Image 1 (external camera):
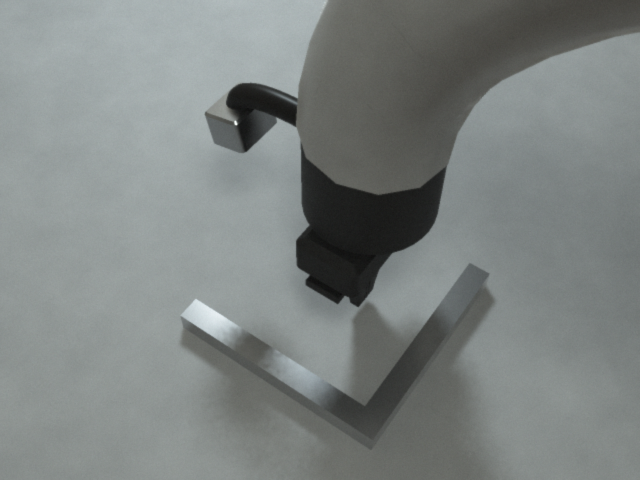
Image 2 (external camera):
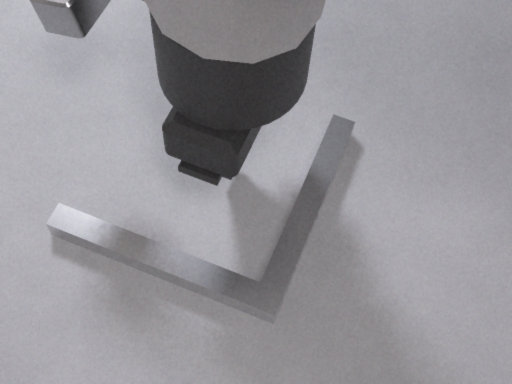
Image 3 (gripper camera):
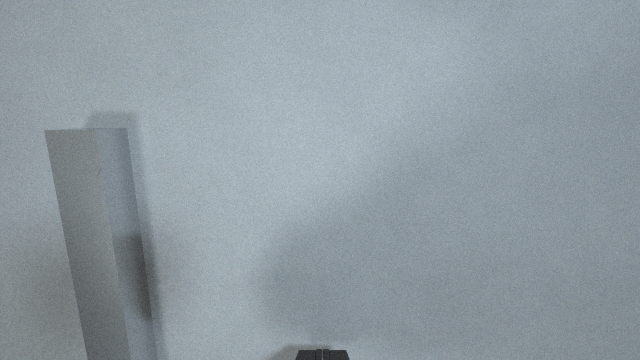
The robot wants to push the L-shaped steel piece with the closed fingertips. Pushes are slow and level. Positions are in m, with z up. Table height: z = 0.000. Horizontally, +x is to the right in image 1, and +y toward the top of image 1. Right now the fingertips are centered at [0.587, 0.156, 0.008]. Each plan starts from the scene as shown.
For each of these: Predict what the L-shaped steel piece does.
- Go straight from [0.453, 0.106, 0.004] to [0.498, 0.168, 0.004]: It slides, and turns clockwise by about 20° (seen from above).
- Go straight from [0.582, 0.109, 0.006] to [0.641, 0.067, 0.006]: It slides along with almost no turn.
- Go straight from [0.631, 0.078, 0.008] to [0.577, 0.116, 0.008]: It slides along with almost no turn.
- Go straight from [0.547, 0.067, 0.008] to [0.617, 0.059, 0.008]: It slides, and turns counterclockwise by about 10° (seen from above).
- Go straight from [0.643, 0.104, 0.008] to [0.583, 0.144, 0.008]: It slides, and turns counterclockwise by about 20° (seen from above).
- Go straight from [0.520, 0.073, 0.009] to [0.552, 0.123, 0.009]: It slides, and turns clockwise by about 15° (seen from above).
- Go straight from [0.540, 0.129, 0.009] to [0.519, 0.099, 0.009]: It slides, and turns counterclockwise by about 15° (seen from above).
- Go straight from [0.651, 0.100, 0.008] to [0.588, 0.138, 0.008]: It slides, and turns counterclockwise by about 15° (seen from above).
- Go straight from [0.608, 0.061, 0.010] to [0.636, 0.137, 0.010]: It slides, and turns counterclockwise by about 5° (seen from above).
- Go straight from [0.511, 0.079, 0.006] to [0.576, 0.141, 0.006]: It slides, and turns clockwise by about 25° (seen from above).
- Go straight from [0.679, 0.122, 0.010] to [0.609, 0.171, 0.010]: It slides, and turns counterclockwise by about 25° (seen from above).
